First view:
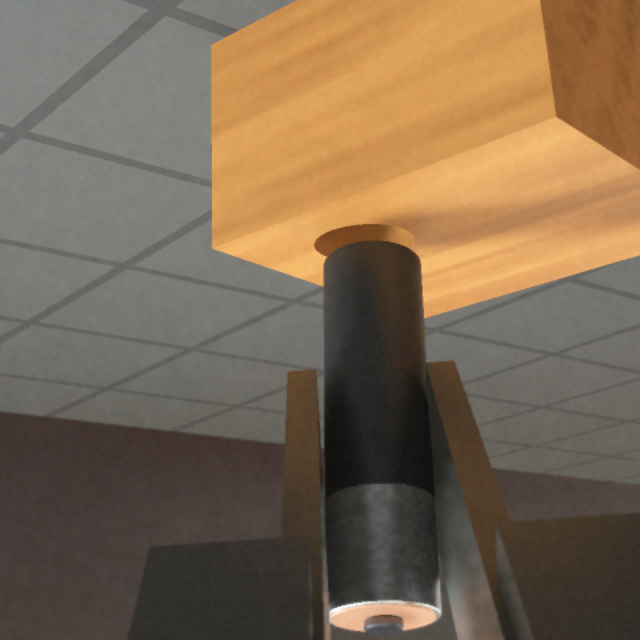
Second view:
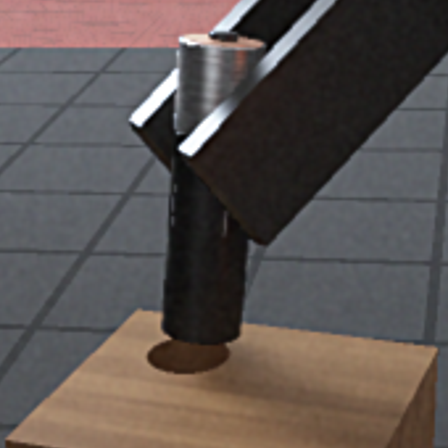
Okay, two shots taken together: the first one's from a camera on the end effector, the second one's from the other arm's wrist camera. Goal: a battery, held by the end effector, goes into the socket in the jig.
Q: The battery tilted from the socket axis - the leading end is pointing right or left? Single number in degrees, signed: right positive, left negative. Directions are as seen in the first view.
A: 1
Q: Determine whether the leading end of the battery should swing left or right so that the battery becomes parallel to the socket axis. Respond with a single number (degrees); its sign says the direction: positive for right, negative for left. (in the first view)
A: -1
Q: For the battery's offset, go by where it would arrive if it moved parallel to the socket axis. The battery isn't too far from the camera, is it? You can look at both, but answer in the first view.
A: No, it isn't.
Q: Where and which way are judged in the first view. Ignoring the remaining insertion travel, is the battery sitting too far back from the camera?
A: No.
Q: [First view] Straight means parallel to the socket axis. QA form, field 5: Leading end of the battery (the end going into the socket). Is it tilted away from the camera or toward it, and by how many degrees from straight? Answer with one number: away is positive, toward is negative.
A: 9°
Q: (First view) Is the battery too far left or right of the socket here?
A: right
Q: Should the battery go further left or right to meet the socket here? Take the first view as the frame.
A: left
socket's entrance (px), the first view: [364, 243]
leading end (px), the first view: [372, 263]
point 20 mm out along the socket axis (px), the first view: [372, 374]
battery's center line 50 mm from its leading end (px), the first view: [383, 619]
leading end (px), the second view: [200, 332]
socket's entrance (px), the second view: [188, 354]
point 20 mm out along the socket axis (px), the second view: [181, 250]
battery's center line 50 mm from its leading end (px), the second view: [223, 40]
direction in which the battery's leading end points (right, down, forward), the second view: [-0.09, 0.90, 0.42]
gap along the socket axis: 4 mm
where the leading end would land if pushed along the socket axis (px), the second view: [202, 353]
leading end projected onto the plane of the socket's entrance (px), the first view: [370, 237]
